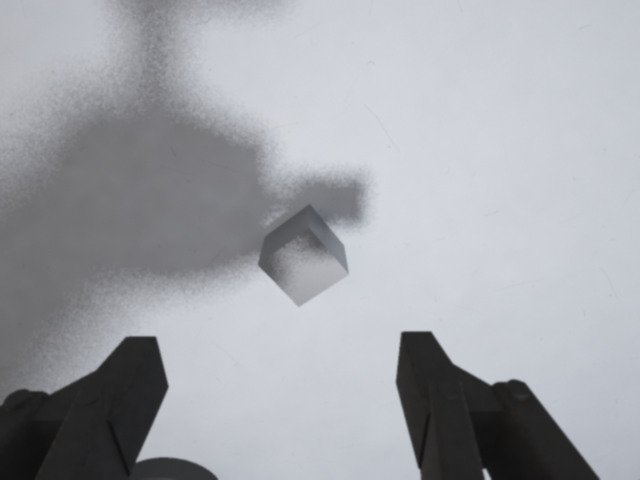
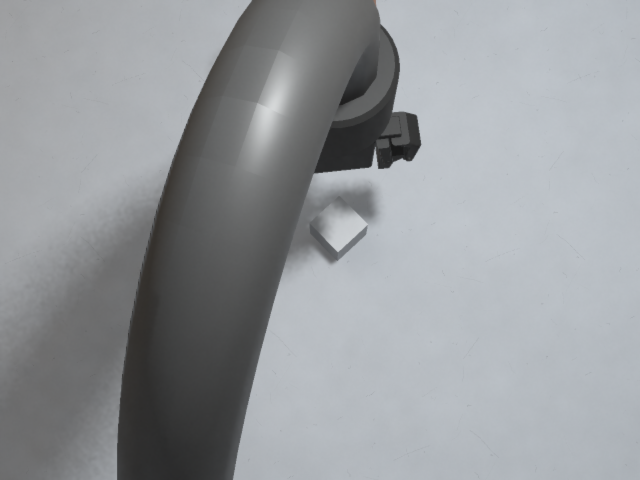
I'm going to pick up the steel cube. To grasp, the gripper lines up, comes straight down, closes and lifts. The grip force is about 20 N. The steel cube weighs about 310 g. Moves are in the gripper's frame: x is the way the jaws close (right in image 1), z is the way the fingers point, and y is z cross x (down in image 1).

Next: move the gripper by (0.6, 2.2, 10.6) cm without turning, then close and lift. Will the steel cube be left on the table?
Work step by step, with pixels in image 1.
Open fingertips: (249, 254) and (367, 252)
Their height above the table: 1.8 cm
Way in: clear.
The fingers overlap it by 1.6 cm from their tips.
Width at the pads: 4.7 cm
Once gripped, the pads press on it head-on.
Weight: about 310 g
Center of mass: (304, 254), 0.1 cm horizontally from the middle of where it's gripped
The pads can hold that.
Answer: No
